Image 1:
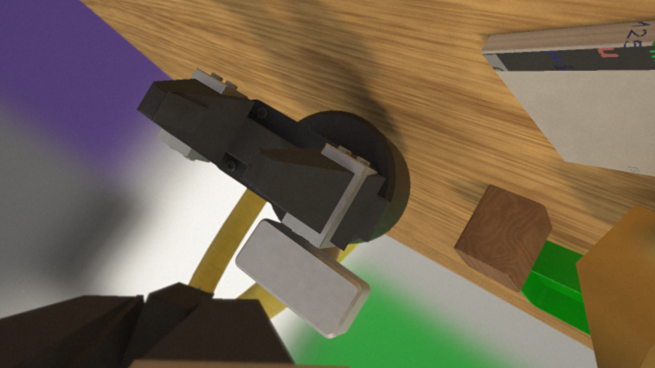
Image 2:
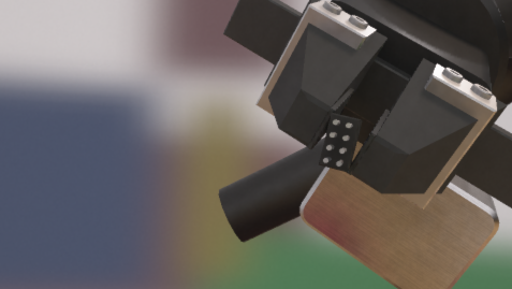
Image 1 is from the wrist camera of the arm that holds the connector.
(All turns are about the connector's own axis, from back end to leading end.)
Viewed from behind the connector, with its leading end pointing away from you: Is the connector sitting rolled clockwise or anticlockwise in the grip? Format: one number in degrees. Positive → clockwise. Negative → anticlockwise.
18
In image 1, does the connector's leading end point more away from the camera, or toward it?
away
